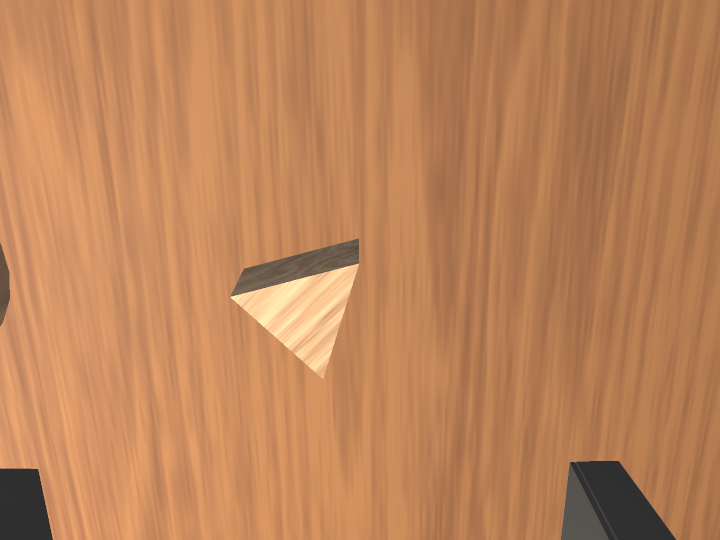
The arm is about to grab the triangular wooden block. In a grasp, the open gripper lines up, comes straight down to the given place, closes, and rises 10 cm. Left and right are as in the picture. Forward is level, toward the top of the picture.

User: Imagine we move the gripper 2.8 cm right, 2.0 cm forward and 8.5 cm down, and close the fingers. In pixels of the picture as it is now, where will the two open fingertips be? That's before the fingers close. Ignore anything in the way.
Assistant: [259, 266] and [578, 262]

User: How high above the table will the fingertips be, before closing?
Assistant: 1.2 cm

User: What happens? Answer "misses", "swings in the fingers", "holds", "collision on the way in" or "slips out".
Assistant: collision on the way in

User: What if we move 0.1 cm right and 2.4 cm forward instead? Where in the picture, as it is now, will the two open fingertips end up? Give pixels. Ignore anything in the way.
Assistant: [30, 403] and [582, 396]

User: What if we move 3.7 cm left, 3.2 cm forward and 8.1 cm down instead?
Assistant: [28, 230] and [360, 227]
